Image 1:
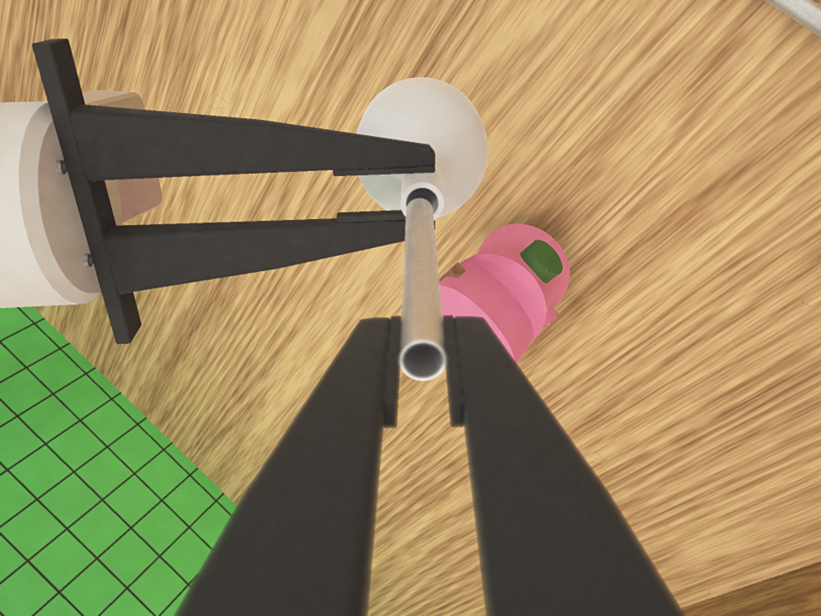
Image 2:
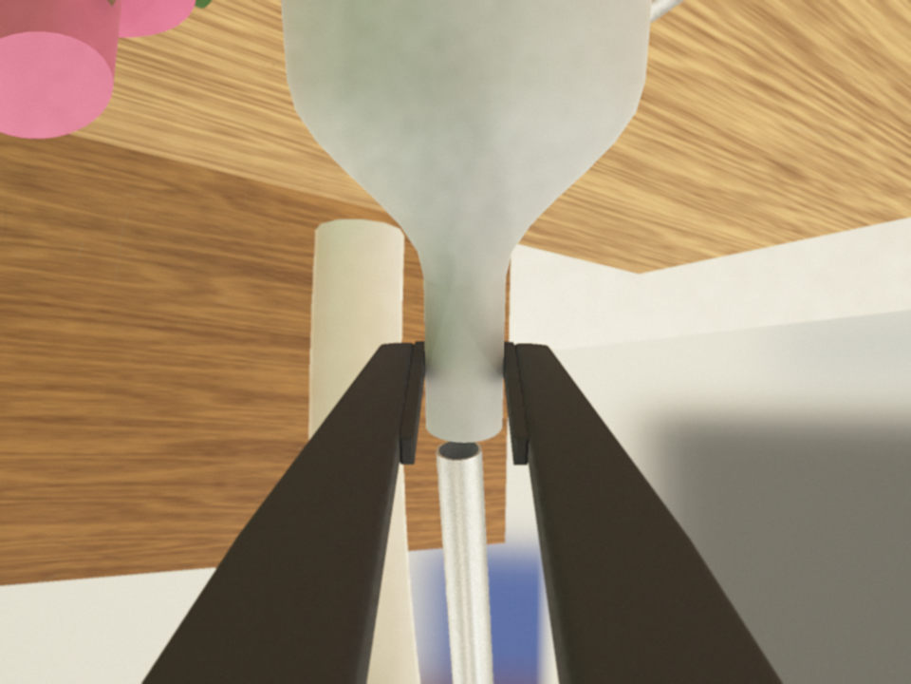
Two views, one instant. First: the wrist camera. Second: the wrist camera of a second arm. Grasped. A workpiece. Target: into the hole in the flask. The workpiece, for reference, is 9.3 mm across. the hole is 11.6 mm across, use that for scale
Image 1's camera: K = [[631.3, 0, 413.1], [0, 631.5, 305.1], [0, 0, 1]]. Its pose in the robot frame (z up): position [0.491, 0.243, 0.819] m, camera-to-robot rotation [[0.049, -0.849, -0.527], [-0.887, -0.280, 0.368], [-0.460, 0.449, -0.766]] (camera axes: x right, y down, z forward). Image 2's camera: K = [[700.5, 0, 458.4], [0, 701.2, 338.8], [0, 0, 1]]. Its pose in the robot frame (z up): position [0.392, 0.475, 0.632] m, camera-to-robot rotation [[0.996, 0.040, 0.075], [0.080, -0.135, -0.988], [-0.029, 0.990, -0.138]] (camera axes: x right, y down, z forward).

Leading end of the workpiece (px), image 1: x=419, y=211
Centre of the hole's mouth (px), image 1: x=422, y=203
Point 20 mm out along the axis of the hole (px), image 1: x=422, y=223
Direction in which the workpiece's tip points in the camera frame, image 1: [0.00, -0.42, 0.91]
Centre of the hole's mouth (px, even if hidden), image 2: x=463, y=424
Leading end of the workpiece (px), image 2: x=458, y=449
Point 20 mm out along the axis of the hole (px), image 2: x=463, y=509
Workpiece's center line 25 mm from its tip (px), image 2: x=465, y=552
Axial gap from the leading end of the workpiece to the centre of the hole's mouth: 5 mm
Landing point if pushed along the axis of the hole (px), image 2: x=458, y=426
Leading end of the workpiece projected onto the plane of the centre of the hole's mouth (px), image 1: x=419, y=206

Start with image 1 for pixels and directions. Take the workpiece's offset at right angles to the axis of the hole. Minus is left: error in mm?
-1 mm

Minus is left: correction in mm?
1 mm

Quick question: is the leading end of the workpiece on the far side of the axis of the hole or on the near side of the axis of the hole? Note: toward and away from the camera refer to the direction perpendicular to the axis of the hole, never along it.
Far side

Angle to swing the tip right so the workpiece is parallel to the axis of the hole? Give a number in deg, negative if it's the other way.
0

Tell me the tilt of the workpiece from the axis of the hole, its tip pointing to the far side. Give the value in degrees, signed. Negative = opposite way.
3

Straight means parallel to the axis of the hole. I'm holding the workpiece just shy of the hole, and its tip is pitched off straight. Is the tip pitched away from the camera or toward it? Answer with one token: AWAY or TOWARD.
AWAY

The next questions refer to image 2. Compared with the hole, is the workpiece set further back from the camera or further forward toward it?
Further forward

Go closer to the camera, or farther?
Farther.
